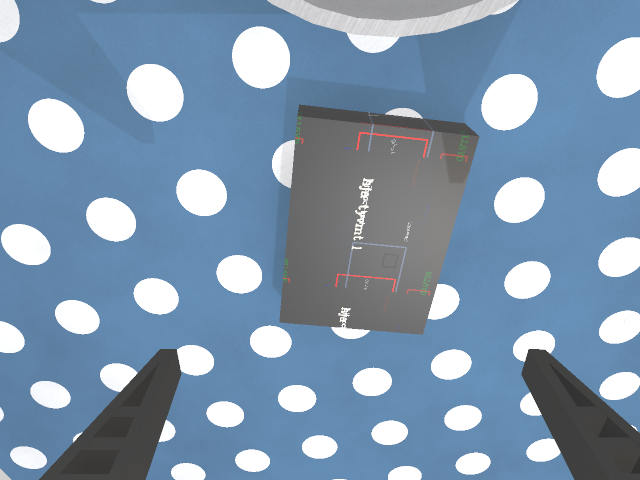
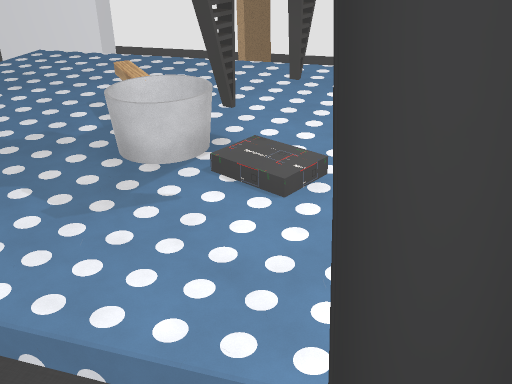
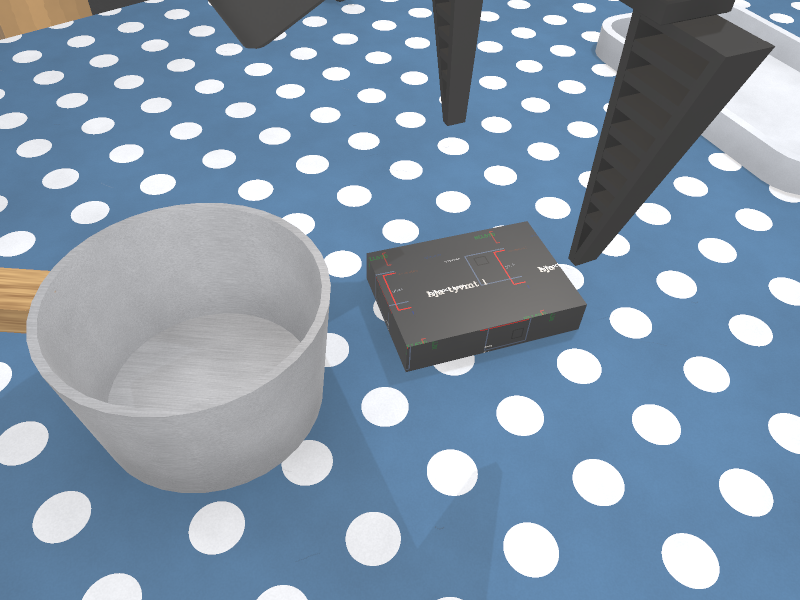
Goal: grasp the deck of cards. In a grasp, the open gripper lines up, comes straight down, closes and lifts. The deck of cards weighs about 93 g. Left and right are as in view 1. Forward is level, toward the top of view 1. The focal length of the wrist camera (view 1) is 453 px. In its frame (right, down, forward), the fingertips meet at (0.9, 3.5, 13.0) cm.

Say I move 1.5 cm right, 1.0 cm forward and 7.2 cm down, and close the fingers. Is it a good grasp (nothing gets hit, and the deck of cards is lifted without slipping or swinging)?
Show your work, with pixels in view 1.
Open fingertips: (258, 220) and (497, 220)
Their height above the table: 1.3 cm
Way in: clear.
The fingers overlap it by 0.6 cm from their tips.
Width at the pads: 6.7 cm
Once gripped, the pads press on it about 5° from head-on.
Weight: about 93 g
Center of mass: (366, 229), 0.6 cm horizontally from the middle of where it's gripped
The pads can hold that.
Answer: Yes.
